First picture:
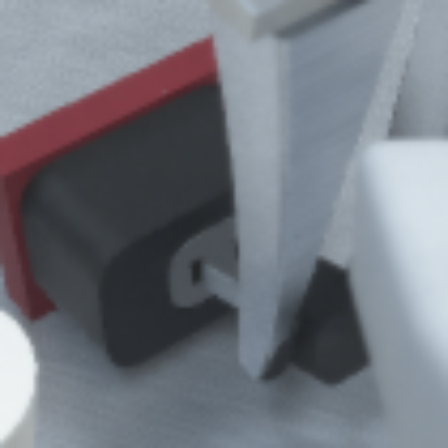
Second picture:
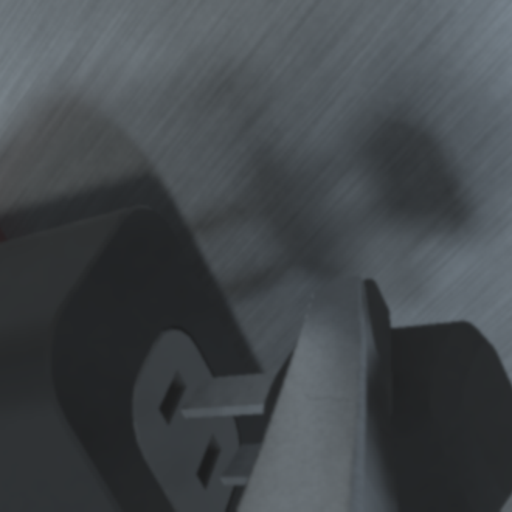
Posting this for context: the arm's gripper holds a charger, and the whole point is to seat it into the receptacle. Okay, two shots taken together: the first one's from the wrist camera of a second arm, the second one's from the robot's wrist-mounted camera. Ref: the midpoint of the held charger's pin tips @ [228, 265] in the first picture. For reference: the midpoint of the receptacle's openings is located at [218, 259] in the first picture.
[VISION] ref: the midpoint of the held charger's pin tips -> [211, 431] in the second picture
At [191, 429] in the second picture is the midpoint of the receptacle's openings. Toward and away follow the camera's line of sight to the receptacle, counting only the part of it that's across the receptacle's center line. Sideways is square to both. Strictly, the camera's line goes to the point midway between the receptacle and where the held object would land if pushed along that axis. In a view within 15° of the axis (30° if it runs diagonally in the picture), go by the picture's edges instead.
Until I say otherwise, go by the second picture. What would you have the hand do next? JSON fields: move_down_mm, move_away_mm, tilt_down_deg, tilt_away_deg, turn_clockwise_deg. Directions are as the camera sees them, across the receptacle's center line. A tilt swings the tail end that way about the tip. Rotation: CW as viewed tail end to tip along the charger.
{"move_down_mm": -0.9, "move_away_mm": 1.0, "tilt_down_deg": -6, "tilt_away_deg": 12, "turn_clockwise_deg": -2}
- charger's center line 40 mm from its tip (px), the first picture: [344, 330]
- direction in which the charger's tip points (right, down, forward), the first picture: [-0.61, -0.37, 0.70]
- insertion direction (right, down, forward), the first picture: [-0.60, -0.57, 0.56]
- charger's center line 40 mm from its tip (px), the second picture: [451, 419]
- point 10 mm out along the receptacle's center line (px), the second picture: [251, 417]
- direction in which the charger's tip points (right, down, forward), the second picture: [-0.85, 0.22, 0.48]
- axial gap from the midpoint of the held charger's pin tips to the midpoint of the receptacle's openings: 3.9 mm
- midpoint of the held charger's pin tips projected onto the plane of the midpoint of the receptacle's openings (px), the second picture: [188, 436]
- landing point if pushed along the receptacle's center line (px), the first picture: [218, 255]
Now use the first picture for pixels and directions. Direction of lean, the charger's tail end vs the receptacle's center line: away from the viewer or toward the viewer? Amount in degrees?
toward, 10 degrees
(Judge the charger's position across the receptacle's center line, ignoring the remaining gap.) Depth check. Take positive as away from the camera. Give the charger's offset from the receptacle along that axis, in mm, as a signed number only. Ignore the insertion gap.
-1.2
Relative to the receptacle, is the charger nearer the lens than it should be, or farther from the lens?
Nearer
